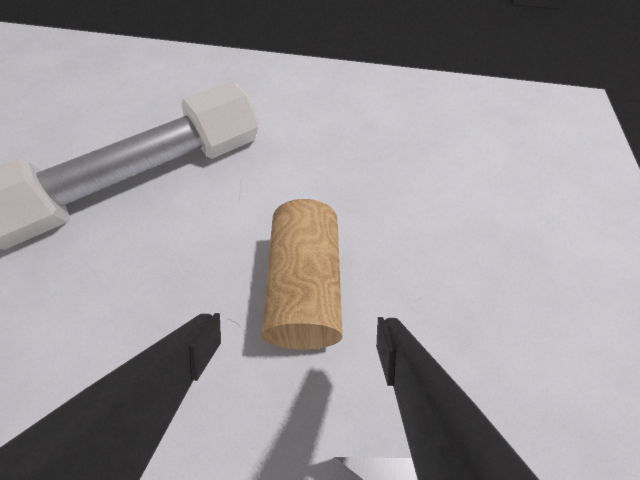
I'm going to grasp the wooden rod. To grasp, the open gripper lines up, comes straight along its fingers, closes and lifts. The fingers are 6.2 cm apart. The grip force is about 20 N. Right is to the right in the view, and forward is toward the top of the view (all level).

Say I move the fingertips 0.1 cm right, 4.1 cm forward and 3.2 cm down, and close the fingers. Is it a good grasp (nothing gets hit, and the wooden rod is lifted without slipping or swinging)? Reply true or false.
true

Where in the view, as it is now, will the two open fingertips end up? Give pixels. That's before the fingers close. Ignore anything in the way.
(249, 274) and (363, 277)

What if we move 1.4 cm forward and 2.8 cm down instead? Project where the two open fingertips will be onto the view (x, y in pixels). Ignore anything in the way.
(239, 320) and (366, 323)

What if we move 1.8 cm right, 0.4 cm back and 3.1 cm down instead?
(274, 359) and (407, 362)

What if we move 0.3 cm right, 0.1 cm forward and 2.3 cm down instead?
(240, 342) and (375, 345)

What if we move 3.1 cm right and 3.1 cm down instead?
(301, 350) and (432, 353)
